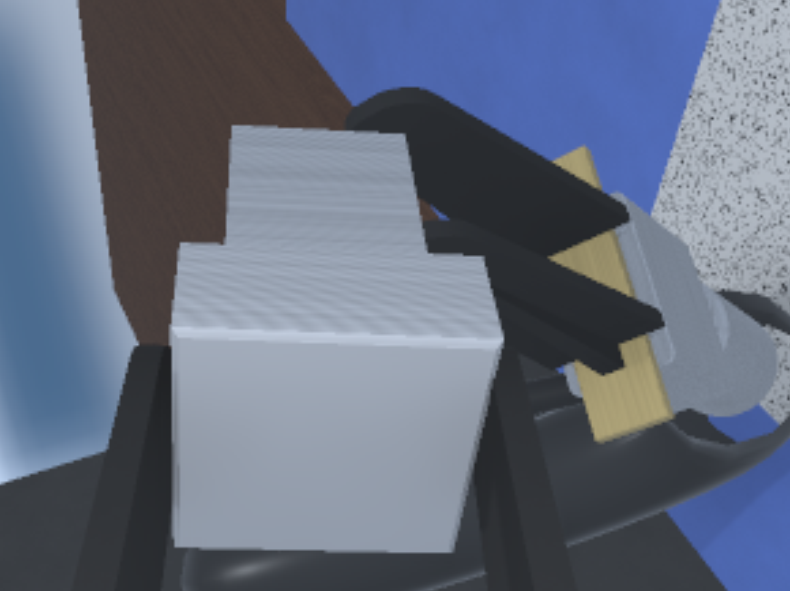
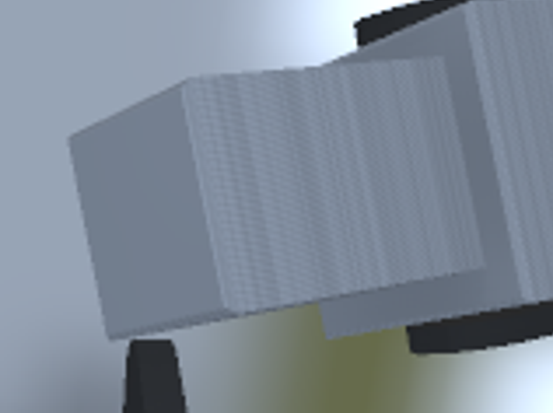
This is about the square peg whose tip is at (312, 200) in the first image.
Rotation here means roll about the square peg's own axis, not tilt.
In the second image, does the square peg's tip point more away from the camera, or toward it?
Toward
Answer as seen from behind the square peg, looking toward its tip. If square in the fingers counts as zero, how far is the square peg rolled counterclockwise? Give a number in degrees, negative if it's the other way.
-5
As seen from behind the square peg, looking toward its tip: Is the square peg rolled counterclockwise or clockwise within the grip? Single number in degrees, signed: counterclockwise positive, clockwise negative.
-5
